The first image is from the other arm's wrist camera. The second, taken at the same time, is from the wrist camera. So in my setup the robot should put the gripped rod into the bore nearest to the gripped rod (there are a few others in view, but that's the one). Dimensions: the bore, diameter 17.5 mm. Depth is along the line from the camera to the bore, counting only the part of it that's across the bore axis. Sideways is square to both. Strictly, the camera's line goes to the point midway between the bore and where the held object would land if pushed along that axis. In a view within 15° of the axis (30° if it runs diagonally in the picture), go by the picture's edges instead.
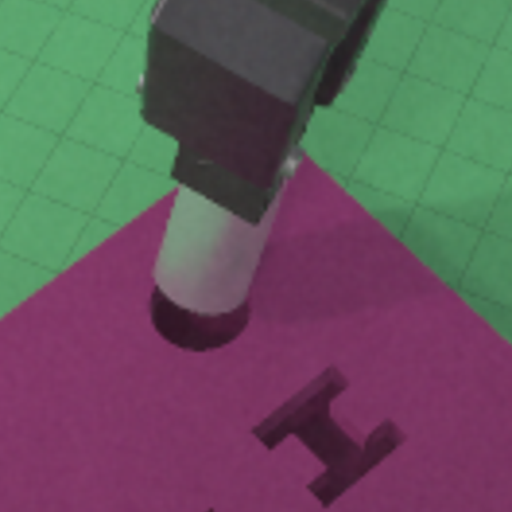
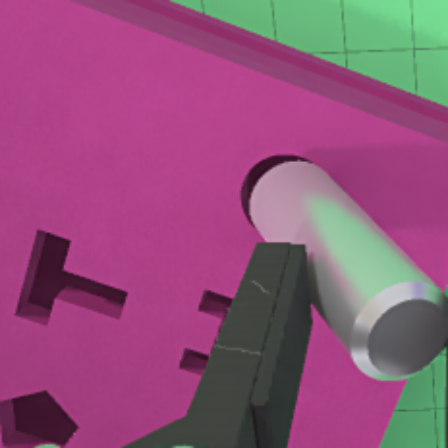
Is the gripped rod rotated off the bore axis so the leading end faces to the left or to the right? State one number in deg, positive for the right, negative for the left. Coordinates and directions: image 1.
-19

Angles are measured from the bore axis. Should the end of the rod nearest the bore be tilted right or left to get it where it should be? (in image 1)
right

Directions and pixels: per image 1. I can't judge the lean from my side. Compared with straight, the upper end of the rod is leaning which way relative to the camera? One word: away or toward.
away

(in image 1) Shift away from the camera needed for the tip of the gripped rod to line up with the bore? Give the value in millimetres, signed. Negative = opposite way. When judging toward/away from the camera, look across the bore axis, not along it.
-1

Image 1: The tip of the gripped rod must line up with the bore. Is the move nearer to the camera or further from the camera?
Nearer

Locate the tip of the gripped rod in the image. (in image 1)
(197, 289)

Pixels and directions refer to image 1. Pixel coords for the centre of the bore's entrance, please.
(200, 305)

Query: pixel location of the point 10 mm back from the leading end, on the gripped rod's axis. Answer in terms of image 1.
(212, 244)

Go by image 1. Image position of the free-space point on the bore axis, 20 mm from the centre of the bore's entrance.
(195, 244)

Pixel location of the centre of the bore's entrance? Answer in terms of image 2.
(287, 199)

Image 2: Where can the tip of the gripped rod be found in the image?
(290, 198)

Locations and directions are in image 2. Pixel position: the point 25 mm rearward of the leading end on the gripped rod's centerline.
(337, 254)

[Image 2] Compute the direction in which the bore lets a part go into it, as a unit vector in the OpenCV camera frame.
[-0.01, -0.34, 0.94]

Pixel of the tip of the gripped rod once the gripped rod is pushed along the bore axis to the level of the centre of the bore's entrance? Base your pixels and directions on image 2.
(292, 193)

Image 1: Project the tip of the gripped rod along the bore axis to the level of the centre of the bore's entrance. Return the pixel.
(197, 298)
